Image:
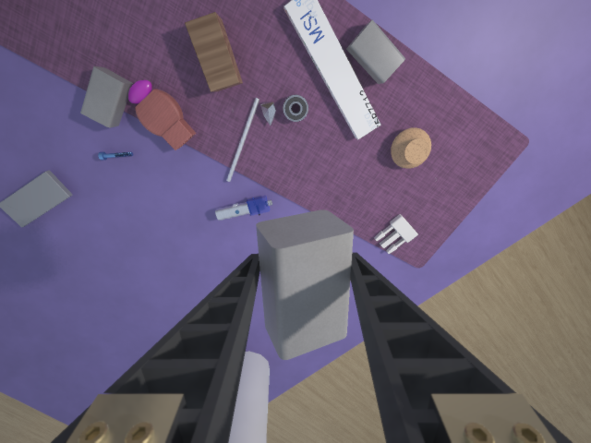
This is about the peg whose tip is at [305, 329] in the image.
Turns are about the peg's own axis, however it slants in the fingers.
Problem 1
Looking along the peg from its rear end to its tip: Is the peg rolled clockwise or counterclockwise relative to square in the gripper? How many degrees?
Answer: 24° counterclockwise
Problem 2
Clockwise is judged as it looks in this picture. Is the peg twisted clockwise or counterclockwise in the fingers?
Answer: counterclockwise
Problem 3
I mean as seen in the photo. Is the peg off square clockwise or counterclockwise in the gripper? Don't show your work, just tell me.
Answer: counterclockwise
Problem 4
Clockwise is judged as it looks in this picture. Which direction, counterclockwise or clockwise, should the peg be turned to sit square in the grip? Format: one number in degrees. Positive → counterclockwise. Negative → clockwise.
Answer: -24
